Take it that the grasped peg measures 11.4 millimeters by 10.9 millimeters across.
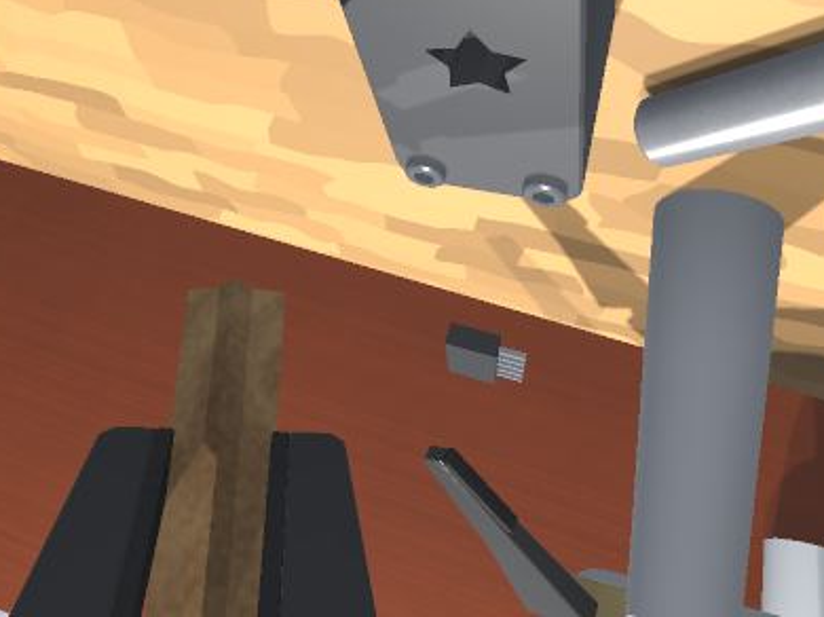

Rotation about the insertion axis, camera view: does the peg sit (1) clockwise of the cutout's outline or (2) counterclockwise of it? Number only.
1
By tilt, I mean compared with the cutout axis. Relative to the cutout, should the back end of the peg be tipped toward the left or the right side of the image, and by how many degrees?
Toward the left side, 17 degrees
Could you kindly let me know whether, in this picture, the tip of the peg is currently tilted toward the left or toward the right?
The tip is tilted toward the left.
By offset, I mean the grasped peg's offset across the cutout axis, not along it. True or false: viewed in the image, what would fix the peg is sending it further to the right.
True
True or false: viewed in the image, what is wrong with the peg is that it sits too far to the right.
False
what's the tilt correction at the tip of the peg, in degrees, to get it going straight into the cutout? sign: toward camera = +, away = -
+7°
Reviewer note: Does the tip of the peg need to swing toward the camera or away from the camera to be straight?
The tip needs to swing 7° toward the camera.
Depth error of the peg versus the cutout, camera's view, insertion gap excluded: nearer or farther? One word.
farther
